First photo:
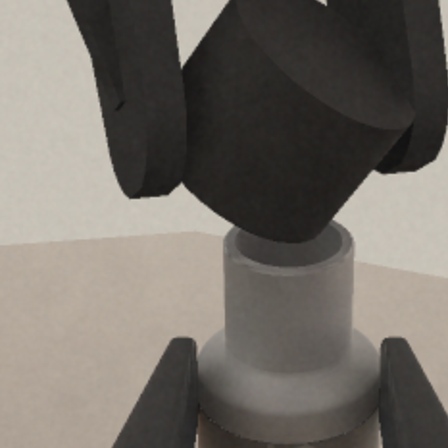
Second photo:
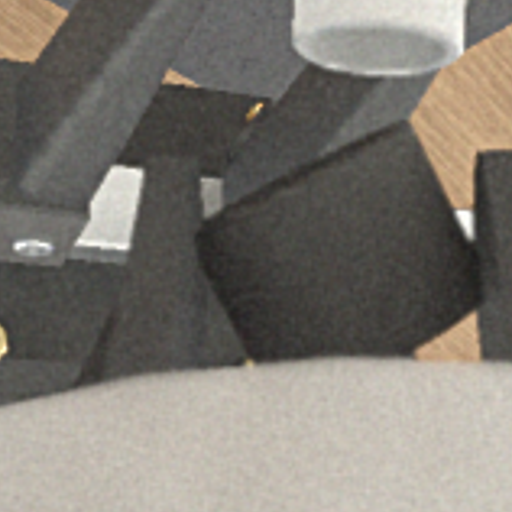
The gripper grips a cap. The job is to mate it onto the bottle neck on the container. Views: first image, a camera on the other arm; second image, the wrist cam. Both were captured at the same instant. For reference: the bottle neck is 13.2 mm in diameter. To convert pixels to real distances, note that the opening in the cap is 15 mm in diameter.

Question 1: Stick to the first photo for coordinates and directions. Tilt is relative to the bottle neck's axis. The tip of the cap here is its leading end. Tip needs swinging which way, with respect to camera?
Toward the camera.

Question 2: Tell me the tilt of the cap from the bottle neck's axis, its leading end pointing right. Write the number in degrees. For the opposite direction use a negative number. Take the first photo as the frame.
-34

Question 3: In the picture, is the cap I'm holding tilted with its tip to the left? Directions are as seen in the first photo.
Yes

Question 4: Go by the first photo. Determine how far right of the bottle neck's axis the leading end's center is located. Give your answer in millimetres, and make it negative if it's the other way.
-4.8

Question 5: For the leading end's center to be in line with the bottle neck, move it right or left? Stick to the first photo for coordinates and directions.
right

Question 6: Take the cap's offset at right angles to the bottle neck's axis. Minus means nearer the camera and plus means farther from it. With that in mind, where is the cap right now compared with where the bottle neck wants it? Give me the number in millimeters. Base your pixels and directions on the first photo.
-3.9 mm

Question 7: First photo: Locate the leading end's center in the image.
(238, 169)

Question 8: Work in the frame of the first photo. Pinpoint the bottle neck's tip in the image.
(288, 240)

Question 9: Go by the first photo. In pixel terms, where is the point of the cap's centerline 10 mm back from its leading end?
(298, 90)

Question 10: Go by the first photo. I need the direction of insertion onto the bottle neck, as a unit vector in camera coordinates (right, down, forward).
[0.00, 0.86, 0.50]

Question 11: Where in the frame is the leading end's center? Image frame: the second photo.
(296, 175)

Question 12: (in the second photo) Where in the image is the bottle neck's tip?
(377, 50)

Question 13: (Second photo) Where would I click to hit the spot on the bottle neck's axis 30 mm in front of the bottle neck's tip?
(360, 442)

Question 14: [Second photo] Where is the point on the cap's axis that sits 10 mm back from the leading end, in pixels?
(355, 290)

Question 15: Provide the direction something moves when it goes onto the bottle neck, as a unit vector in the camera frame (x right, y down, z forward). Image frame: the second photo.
[0.04, -0.97, 0.23]

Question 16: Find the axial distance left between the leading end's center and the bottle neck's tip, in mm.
9.7 mm

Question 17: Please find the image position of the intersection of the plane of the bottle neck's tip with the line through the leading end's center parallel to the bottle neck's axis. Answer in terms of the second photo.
(303, 55)

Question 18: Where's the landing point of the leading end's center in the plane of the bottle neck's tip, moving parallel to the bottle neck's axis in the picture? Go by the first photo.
(240, 260)

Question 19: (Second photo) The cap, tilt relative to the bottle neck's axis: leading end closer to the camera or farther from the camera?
closer
